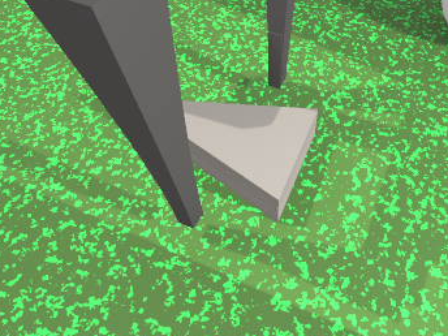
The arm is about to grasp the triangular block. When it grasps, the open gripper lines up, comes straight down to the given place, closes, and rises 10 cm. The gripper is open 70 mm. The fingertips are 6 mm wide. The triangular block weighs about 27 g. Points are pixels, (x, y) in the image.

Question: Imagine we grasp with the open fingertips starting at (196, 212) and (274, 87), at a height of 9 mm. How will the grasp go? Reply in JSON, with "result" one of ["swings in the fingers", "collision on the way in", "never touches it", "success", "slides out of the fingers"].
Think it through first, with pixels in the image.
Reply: Way in: clear.
The fingers overlap it by 7 mm from their tips.
Width at the pads: 32 mm
Once gripped, the pads press on it about 15° from head-on.
Weight: about 27 g
Center of mass: (239, 144), 1 mm horizontally from the middle of where it's gripped
The pads can hold that.
Answer: {"result": "success"}
